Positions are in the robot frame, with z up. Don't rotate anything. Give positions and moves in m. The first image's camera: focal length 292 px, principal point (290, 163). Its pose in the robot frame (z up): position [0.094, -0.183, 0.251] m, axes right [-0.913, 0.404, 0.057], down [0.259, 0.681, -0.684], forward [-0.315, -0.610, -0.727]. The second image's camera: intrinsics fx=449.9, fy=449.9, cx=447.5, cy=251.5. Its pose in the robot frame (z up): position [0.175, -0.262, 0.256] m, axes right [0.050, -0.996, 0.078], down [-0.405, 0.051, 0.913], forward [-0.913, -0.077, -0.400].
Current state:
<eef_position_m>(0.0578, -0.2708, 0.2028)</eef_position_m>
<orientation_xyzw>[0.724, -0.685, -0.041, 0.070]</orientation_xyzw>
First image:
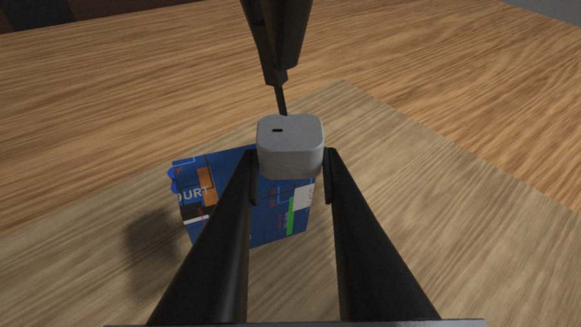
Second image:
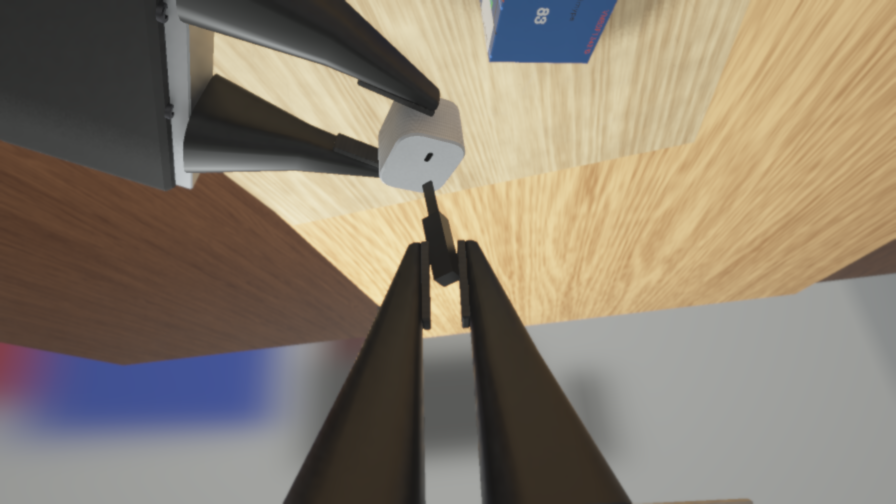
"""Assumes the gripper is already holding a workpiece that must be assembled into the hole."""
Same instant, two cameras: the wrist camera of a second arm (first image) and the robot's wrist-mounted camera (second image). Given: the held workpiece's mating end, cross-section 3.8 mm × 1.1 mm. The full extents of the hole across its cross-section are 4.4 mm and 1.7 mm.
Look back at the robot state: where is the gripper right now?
(0.0578, -0.2708, 0.2028)
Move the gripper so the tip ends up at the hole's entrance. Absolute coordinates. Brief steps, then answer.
Now at (0.0578, -0.2708, 0.2028)
Move by (0.0020, -0.0010, -0.0083)
x: 0.0578 + 0.0020 = 0.0598
y: -0.2708 - 0.0010 = -0.2718
z: 0.2028 - 0.0083 = 0.1945
Answer: (0.0598, -0.2718, 0.1945)
